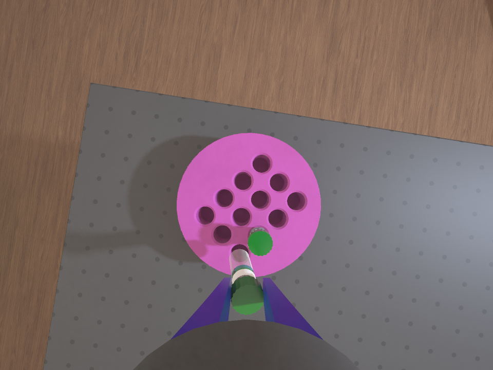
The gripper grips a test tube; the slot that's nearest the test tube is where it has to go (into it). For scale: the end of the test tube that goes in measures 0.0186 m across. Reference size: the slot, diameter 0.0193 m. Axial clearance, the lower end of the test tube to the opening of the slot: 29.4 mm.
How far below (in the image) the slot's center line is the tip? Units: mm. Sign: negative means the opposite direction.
-4.0

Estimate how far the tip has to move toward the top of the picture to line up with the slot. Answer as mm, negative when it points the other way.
-4.0

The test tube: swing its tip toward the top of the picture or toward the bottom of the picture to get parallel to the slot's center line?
down

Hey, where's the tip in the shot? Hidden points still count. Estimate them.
(239, 257)

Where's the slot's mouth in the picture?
(239, 253)

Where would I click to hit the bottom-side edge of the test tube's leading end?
(238, 266)

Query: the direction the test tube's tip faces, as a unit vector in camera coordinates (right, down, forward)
[-0.13, -0.18, 0.97]

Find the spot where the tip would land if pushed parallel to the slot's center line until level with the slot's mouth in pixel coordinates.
(240, 249)
